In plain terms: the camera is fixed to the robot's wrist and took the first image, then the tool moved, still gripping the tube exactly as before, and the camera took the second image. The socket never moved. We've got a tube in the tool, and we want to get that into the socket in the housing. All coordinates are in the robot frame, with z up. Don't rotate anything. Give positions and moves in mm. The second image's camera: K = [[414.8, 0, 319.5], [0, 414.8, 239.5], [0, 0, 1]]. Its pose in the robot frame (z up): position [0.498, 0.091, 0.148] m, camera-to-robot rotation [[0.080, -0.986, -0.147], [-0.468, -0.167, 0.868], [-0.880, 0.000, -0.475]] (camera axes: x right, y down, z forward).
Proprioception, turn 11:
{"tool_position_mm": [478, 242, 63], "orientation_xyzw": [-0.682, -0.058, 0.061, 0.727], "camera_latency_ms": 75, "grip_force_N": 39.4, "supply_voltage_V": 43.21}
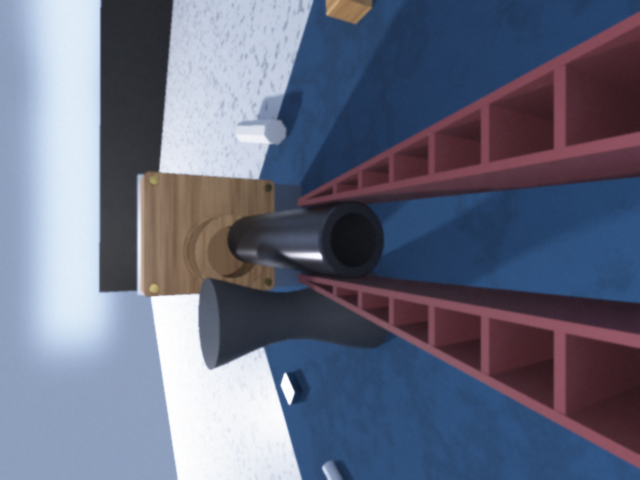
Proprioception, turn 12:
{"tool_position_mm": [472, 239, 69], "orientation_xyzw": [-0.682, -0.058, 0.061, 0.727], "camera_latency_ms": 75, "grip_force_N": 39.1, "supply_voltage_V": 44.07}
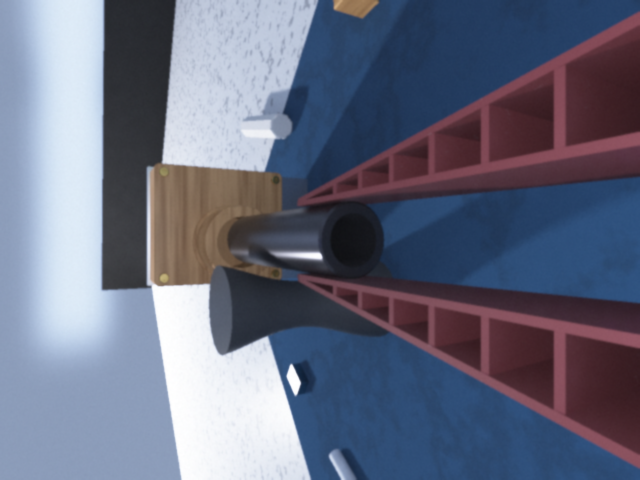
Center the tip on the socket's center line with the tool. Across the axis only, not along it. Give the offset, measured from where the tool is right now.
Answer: [-2, 0, 0]
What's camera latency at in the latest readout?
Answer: 75 ms
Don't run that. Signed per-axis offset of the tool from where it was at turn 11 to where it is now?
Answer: [-6, -3, 6]
